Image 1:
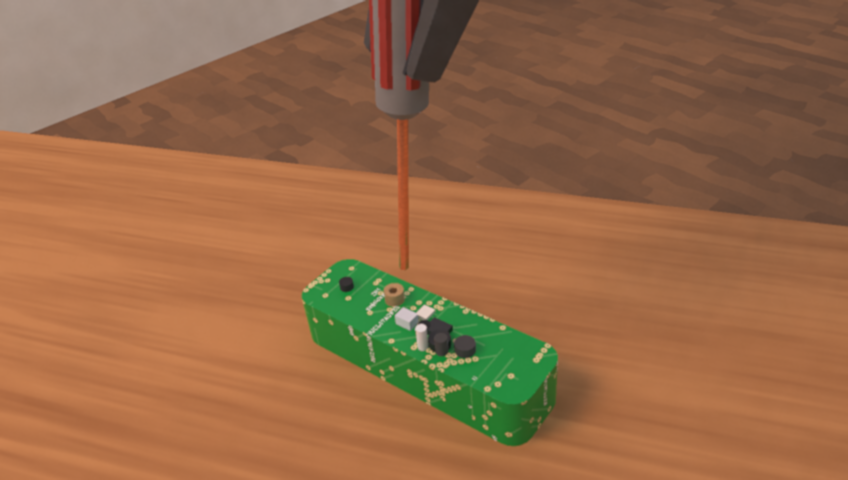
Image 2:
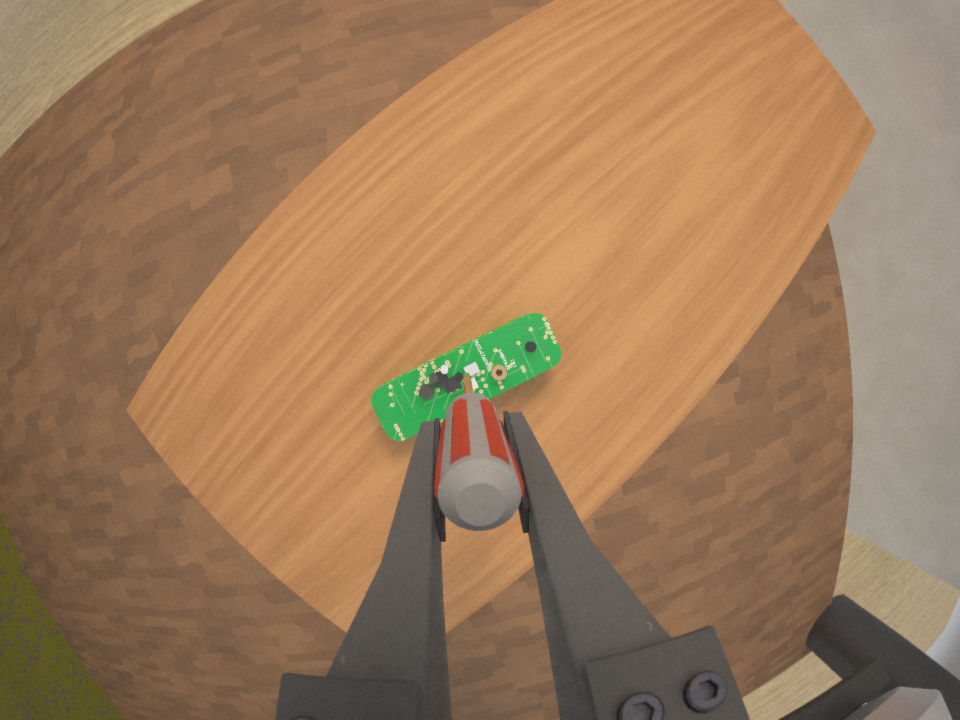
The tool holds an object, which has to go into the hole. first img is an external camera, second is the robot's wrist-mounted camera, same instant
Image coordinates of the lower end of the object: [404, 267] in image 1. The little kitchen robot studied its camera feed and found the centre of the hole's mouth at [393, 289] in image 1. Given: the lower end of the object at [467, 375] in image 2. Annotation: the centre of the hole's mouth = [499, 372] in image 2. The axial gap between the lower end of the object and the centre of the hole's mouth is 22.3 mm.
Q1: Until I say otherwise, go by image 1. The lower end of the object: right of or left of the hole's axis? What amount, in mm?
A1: Right, 4.5 mm
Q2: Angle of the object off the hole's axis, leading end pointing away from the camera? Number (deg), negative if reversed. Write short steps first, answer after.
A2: If it were straight, the object would be seen about 50° from end-on
It's seen about 51° from end-on
Its tail end leans 51 - 50 = 1° away from the camera, so its leading end points toward the camera
So: -1
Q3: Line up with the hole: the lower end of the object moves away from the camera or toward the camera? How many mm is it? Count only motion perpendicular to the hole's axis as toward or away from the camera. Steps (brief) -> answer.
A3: Leading end at [404, 267], hole at [393, 289]
Gap along the axis ≈ 22.3 mm
Pushed straight in, it lands at [410, 318]
Its miss has a component of 30.8 px toward the camera
Scale that way ≈ 1.99 px/mm
Offset = 30.8 / 1.99 = 15.5 mm
So: Away, 15.5 mm
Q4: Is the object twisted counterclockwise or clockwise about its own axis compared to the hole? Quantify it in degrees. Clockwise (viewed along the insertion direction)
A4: Hard to tell from this view: probably between 19° clockwise and 16° counterclockwise. A closer look or another angle would help.
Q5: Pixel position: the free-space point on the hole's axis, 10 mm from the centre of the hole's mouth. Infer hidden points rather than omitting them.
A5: [390, 268]
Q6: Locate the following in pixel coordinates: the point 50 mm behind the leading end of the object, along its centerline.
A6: [402, 125]
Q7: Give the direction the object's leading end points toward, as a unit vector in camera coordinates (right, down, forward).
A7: [0.00, 0.79, 0.61]
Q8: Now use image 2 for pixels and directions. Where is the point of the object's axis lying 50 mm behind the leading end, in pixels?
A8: [470, 410]
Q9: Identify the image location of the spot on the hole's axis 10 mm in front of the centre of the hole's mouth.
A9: [502, 375]
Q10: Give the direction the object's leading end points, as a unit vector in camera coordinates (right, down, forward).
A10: [-0.05, -0.18, 0.98]
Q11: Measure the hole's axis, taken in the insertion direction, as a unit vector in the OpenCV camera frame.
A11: [-0.08, -0.09, 0.99]
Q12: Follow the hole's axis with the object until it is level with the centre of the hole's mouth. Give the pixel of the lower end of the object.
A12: [464, 370]
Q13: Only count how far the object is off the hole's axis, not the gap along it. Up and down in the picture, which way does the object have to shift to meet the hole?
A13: Down
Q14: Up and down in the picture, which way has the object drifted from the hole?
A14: Up
